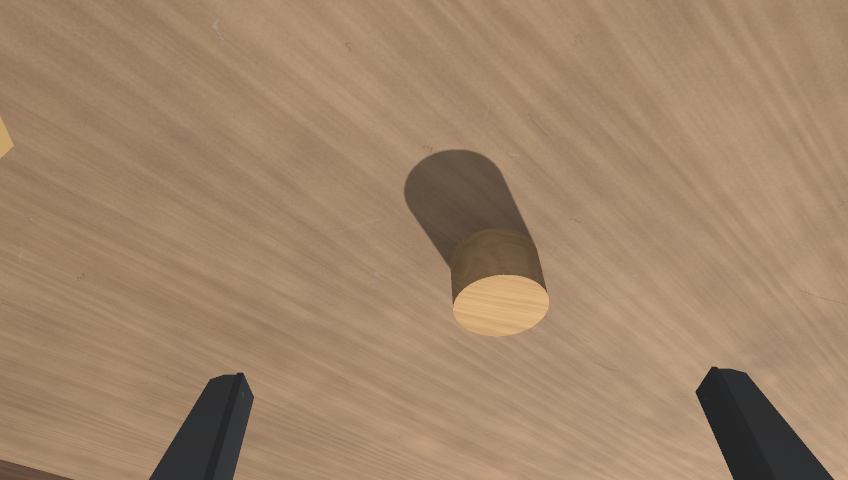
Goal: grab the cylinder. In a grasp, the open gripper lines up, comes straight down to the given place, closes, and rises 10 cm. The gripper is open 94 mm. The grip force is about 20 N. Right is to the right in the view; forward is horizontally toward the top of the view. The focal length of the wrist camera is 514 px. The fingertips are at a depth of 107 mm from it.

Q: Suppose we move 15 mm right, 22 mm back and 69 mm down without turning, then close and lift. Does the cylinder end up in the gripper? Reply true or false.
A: false
